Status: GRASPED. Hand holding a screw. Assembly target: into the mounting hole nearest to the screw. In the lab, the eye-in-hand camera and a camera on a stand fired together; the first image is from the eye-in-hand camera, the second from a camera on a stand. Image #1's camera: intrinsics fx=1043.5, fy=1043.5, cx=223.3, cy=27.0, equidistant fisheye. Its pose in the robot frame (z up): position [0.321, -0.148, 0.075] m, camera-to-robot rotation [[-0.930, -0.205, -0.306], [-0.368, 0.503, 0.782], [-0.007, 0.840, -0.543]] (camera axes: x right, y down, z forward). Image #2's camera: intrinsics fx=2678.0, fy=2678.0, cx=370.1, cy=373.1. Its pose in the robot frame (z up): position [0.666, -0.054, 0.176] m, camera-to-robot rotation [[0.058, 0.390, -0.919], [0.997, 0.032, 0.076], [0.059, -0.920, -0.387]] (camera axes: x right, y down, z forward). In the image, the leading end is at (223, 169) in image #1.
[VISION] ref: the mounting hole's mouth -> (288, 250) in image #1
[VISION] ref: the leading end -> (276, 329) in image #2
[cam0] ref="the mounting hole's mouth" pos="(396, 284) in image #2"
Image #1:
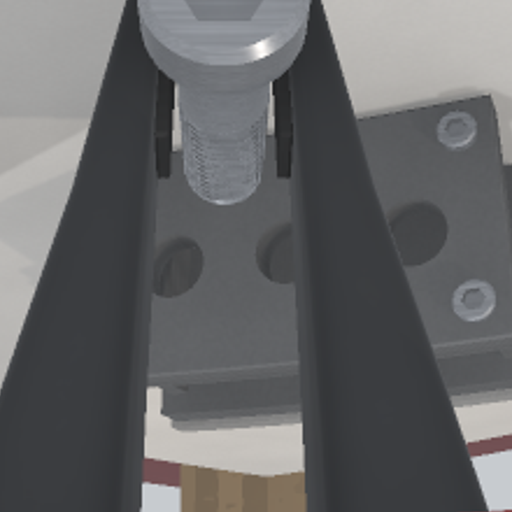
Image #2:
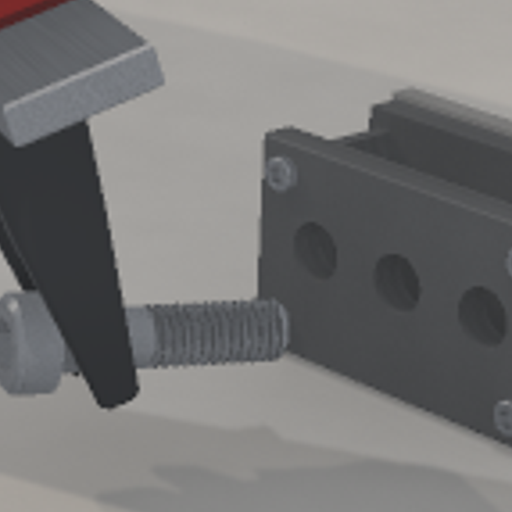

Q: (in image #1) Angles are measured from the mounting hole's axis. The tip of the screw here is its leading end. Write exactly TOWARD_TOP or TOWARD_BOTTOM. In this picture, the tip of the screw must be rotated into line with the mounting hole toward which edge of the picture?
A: TOWARD_BOTTOM

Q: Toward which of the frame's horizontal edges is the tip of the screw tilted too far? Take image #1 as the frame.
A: Toward the top edge

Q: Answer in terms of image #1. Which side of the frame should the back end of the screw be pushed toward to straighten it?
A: Left

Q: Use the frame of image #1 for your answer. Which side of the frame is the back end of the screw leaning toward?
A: Right

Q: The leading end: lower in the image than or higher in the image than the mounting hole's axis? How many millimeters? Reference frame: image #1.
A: Higher, 1.4 mm
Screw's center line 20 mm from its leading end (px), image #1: (223, 101)
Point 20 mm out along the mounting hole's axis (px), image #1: (239, 200)
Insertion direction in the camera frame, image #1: [0.37, 0.51, 0.78]
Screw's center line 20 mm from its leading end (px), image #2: (156, 336)
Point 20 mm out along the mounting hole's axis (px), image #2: (310, 312)
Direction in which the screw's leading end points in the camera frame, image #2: [0.90, -0.06, 0.43]
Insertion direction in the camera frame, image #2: [0.69, -0.24, 0.69]
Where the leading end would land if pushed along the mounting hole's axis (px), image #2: (393, 291)
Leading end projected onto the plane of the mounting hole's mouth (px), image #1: (291, 241)

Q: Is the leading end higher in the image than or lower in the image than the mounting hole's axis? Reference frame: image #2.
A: Lower
